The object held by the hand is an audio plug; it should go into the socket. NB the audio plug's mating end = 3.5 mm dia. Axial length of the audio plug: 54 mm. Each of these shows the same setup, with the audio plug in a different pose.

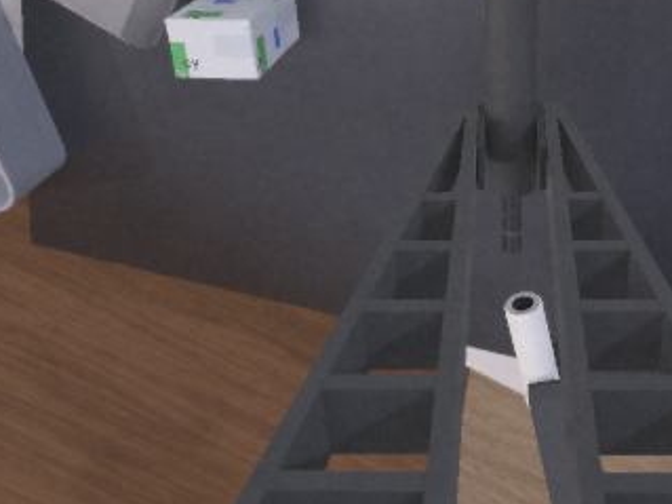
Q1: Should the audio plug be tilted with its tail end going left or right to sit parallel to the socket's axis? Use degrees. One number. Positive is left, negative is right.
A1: 11

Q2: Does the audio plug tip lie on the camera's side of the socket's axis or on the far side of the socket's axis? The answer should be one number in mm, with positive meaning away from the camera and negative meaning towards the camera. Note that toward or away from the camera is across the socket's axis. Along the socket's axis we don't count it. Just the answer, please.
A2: 3

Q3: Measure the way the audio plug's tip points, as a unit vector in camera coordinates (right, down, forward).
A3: [0.02, 0.89, 0.46]

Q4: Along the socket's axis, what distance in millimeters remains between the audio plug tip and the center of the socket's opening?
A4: 10 mm

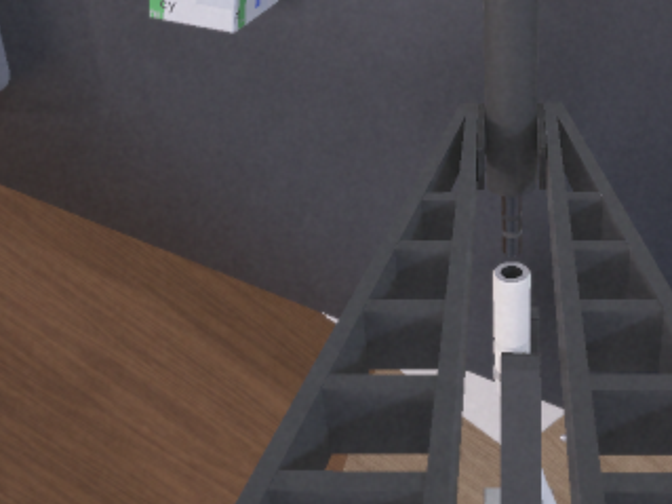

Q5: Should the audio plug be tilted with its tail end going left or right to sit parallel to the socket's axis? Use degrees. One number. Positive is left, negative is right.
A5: 0

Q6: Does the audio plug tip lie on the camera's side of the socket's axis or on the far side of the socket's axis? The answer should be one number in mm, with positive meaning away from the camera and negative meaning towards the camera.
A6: -2

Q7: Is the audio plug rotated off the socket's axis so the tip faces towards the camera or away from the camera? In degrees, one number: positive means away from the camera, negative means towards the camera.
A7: -1

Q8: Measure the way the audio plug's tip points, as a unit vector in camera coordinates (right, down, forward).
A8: [0.02, 0.90, 0.43]

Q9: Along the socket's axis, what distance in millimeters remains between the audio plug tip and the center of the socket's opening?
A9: 6 mm

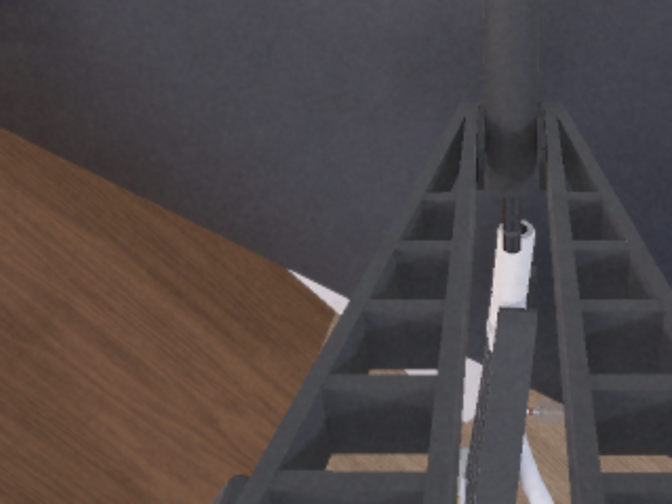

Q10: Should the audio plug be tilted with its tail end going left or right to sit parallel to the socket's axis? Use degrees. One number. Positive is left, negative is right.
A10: -6

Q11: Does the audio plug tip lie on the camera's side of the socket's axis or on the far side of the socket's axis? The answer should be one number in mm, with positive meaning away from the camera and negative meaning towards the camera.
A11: -8

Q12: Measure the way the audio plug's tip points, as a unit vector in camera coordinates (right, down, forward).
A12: [0.02, 0.89, 0.46]

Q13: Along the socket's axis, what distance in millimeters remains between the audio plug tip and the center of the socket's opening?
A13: 1 mm

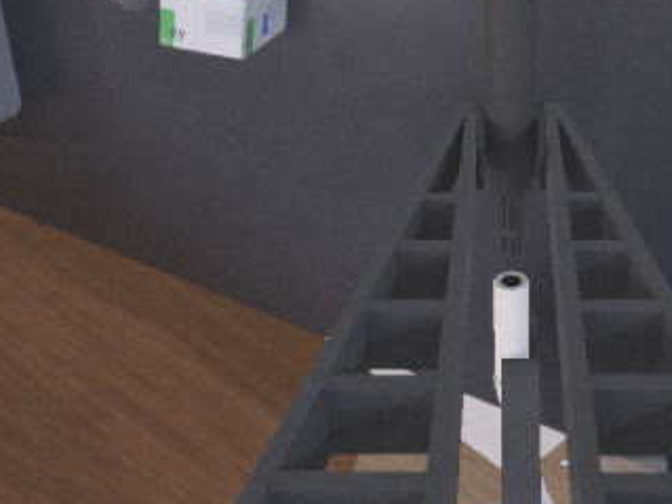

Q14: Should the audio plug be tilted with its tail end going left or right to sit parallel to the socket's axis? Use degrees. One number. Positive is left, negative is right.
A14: 0

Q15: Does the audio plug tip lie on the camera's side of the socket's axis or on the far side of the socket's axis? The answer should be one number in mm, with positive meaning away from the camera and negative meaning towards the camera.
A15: -7

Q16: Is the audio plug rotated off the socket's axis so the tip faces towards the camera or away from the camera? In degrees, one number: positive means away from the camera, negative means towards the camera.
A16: 3

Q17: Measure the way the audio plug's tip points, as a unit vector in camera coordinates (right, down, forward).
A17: [0.02, 0.89, 0.46]

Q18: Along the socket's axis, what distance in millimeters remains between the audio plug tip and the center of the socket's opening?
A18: 12 mm
